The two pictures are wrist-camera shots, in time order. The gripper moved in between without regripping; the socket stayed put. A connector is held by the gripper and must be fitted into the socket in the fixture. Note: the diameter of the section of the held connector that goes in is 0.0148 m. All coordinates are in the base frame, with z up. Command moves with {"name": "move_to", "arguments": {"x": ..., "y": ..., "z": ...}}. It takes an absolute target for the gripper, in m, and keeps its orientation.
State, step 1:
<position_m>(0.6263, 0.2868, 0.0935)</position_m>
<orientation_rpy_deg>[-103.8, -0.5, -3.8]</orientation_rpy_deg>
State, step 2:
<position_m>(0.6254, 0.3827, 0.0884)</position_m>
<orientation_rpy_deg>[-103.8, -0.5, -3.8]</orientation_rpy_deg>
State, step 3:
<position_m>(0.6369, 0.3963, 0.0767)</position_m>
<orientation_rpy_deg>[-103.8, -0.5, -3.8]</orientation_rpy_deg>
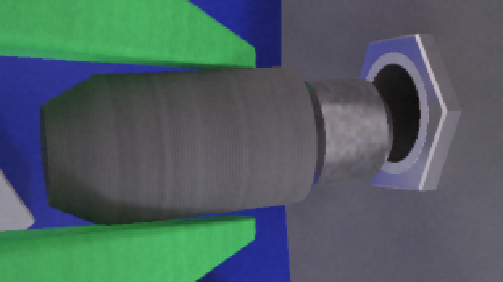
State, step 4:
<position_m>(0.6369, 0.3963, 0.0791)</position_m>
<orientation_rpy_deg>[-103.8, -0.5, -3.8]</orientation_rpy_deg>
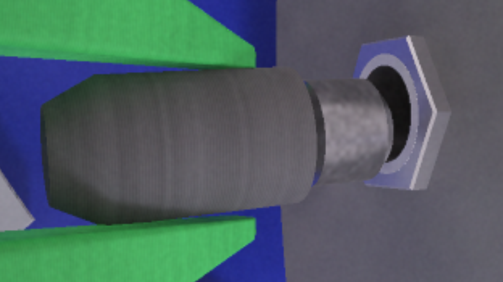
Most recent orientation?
[-103.8, -0.5, -3.8]
